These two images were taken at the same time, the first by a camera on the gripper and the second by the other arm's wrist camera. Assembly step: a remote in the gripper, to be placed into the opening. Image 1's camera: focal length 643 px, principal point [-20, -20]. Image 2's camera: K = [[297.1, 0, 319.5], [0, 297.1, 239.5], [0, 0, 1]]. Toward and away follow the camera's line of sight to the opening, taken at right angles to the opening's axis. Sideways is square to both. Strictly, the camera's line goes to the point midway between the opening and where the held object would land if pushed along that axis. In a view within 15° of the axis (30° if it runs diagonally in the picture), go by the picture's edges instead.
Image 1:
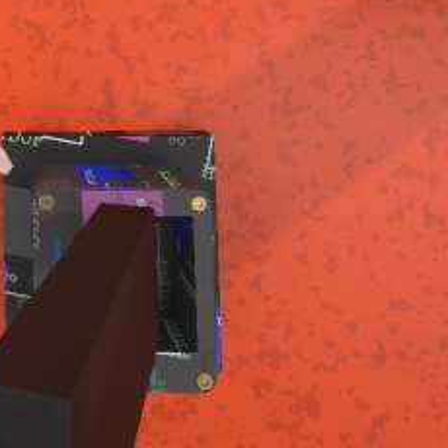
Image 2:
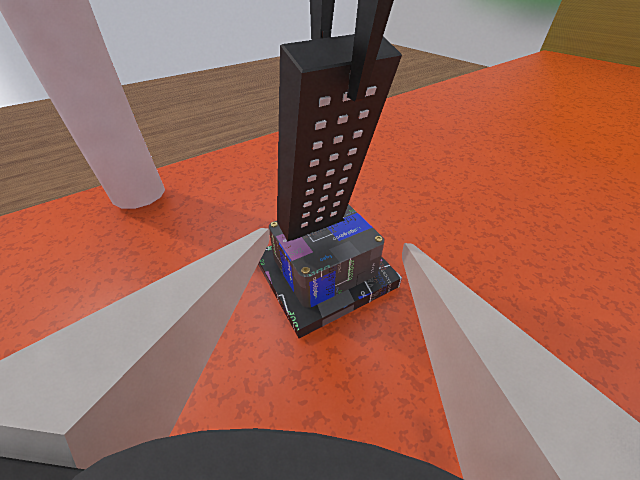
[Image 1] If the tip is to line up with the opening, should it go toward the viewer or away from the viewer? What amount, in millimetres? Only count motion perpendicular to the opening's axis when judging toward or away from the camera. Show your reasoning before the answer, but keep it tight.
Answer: Image 1: tip at [129, 271], opening at [165, 283]
Image 2: tip at [310, 221], opening at [313, 222]
Let g be the gap along the axis, d the offset away from image 1's camera, and s the offset to the right in image 1
s ≈ -10.2 mm
In image 1 it looks -8.6 mm out along the axis: 0.41 g + 0.91 d + 0.04 s = -8.6
In image 2 it looks 0.6 mm out along the axis: 0.76 g + 0.51 d + 0.4 s = 0.6
Solving: g = 17.5 mm, d = -16.9 mm
Answer: Away, 16.9 mm

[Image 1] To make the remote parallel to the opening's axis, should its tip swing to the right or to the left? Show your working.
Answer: Tip at [129, 271]
50 mm back along its center line: [102, 333]
If it were straight, that would be at [158, 339]
The difference has a component of 47.7 px to the left
At about 3.48 px/mm, that's 47.7 / 3.48 = 13.7 mm
Its back end leans asin(13.7 / 50) = 16° that way, so its tip points to the right
Answer: Left

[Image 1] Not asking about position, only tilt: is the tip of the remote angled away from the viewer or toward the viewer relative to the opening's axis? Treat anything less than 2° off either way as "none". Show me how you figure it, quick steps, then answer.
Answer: Tip at [129, 271]
50 mm back along its center line: [102, 333]
If it were straight, that would be at [158, 339]
The difference has a component of 24.2 px toward the viewer
At about 3.65 px/mm, that's 24.2 / 3.65 = 6.6 mm
Its back end leans asin(6.6 / 50) = 8° that way, so its tip points away from the viewer
Answer: Away

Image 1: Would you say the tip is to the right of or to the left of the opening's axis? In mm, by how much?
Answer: Left, 10.2 mm

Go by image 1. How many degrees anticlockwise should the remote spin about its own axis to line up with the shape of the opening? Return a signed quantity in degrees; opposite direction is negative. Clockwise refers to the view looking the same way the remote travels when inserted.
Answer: 0
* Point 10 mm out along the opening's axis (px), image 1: [171, 294]
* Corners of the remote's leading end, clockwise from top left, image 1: [103, 204], [152, 208], [156, 341], [106, 333]
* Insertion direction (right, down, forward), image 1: [0.07, 0.06, 1.00]
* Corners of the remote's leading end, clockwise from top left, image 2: [278, 222], [330, 204], [341, 220], [288, 241]
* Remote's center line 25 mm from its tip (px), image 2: [313, 202]
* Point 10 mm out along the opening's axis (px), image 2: [312, 213]
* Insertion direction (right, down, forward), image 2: [0.01, 0.72, 0.70]
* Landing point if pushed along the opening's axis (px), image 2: [310, 238]
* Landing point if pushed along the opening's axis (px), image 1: [122, 253]
